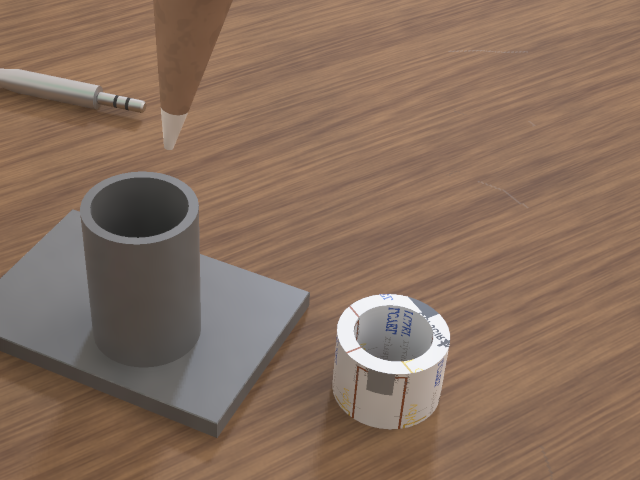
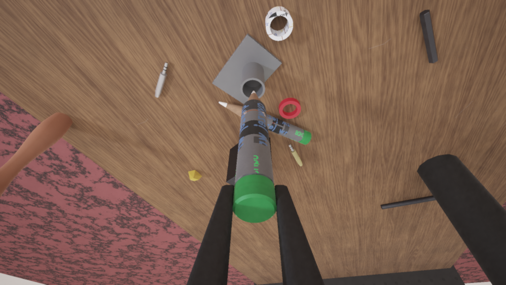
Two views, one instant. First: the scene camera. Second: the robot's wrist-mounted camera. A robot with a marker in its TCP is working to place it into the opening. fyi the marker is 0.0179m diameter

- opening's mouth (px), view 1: x=139, y=206
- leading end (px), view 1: x=168, y=147
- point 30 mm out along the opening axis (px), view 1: x=131, y=76
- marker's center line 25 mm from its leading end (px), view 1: x=186, y=32
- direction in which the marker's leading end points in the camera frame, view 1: [-0.21, 0.77, 0.60]
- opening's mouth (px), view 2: x=252, y=89
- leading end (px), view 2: x=253, y=91
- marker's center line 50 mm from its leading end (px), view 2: x=253, y=119
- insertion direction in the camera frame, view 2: [0.01, -0.69, 0.72]
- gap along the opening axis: 14.4 mm
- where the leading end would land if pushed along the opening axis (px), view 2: x=253, y=83
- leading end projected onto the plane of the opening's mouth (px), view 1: x=171, y=206
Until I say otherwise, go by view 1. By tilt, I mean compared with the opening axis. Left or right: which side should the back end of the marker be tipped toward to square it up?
Left
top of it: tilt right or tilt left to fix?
left
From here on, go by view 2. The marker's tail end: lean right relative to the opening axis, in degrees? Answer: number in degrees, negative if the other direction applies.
0
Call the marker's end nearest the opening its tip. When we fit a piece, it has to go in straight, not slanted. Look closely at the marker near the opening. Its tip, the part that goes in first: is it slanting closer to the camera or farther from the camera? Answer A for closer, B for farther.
B
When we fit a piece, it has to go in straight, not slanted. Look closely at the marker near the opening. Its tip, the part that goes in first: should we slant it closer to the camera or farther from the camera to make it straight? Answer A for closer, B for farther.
A
